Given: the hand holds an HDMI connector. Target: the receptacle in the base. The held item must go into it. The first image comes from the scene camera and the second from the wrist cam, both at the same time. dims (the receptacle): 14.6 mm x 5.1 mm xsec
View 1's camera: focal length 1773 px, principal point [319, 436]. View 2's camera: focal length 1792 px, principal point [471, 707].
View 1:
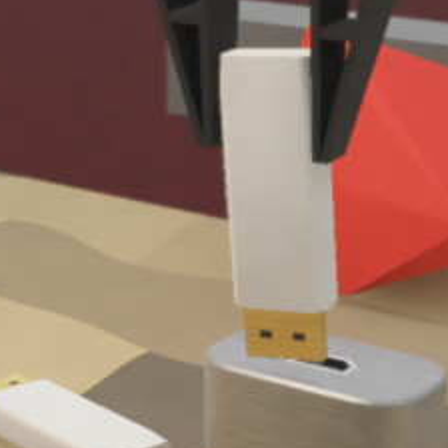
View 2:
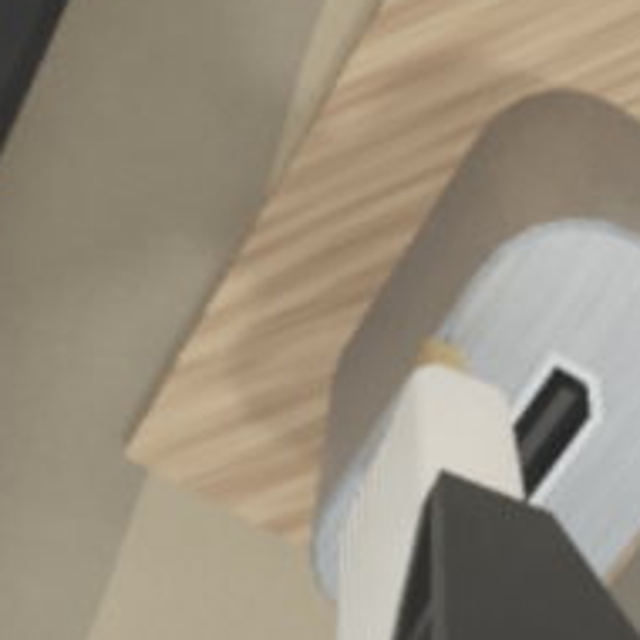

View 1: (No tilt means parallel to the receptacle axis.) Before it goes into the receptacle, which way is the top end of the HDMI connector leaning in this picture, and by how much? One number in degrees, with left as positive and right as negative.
4.6°

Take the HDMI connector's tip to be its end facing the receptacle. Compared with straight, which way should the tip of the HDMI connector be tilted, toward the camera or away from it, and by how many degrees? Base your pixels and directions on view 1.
Away from the camera, 2.8°

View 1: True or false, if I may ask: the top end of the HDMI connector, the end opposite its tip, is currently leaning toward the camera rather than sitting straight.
False

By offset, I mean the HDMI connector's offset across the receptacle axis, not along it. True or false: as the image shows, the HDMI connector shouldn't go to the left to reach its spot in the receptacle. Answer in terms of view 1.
True

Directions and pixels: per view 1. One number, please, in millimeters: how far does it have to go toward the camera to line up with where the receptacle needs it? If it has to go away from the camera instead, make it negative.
-9.1 mm

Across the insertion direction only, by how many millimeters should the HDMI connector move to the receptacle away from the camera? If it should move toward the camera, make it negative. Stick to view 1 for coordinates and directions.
+9.1 mm

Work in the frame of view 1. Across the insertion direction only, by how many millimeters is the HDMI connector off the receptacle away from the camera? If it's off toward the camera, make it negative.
-9.1 mm
